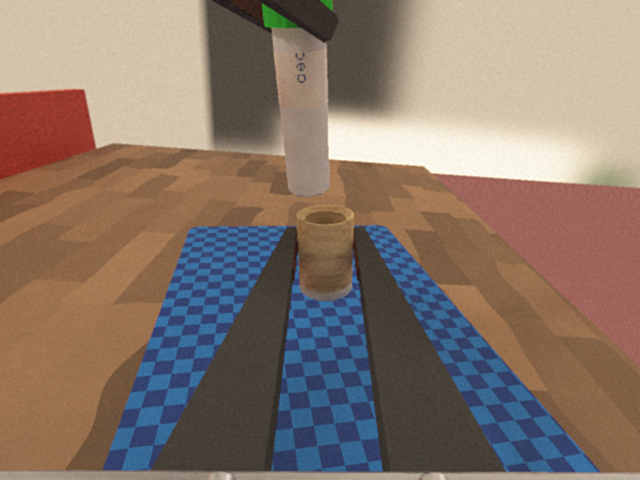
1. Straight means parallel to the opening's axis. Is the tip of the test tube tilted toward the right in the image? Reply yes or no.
yes

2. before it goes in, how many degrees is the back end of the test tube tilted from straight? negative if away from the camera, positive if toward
+11.5°

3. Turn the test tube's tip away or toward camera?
toward

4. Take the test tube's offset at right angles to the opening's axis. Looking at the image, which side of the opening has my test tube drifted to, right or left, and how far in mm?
Left, 6.4 mm

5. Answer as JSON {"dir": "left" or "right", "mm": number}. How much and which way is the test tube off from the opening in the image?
{"dir": "left", "mm": 6.4}
